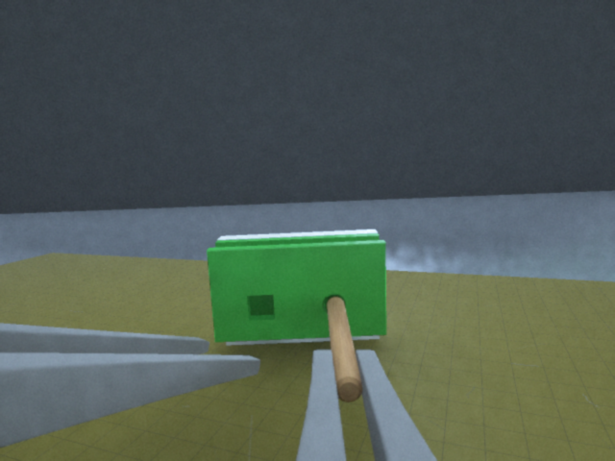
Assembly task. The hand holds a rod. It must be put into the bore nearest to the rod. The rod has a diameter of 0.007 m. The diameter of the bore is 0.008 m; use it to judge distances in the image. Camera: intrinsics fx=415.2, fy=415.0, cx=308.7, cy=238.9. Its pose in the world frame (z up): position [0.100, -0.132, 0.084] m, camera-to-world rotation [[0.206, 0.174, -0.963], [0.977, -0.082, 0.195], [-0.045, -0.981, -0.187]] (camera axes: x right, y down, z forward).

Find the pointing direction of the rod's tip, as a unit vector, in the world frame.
[-0.98, 0.22, -0.02]

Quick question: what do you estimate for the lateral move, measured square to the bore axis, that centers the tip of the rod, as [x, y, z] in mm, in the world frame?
[-0.1, -0.7, 0.0]

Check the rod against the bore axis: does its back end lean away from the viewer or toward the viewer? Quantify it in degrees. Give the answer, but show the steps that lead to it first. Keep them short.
If it were straight, the rod would be seen about 20° from end-on
It's seen about 19° from end-on
Its back end leans 20 - 19 = 1° toward the viewer, so its tip points away from the viewer
=> 1° toward

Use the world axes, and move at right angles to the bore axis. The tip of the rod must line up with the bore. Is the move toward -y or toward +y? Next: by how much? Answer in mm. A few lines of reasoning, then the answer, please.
Move to the right ≈ -0.7 mm, along [0.21, 0.97, 0.13]
Move away from the viewer ≈ -0.1 mm, along [0.03, 0.13, -0.99]
y: -0.7 × 0.97 + -0.1 × 0.13 = -0.7 mm
=> 0.7 mm -y

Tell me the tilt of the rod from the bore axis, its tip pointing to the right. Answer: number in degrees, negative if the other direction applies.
1

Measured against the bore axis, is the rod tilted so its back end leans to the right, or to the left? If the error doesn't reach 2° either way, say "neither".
neither

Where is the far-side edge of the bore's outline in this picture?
(335, 313)

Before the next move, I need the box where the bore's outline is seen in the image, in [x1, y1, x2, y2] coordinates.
[324, 295, 343, 313]

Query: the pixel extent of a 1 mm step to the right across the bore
2.4

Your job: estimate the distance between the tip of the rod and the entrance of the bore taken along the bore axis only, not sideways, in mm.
0.2

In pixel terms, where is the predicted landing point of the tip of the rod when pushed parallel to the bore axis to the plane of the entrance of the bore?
(335, 304)
